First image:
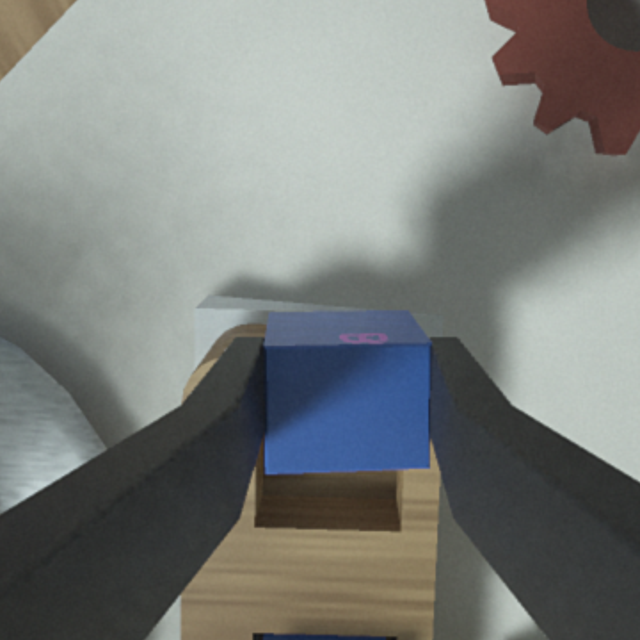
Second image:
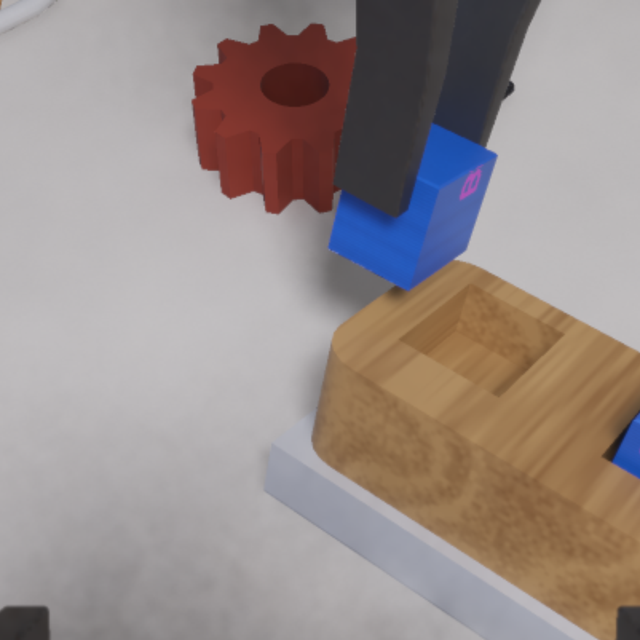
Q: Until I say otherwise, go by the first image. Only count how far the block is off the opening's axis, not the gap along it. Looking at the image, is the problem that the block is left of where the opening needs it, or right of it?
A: It's right of it.
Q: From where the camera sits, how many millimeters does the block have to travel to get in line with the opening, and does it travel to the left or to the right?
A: 0.8 mm, to the left
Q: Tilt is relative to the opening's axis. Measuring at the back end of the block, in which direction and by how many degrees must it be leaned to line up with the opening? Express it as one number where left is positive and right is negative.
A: +4°
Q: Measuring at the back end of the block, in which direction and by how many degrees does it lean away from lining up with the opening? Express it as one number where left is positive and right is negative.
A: -4°
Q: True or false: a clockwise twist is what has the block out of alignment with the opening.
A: False
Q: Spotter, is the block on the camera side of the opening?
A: Yes
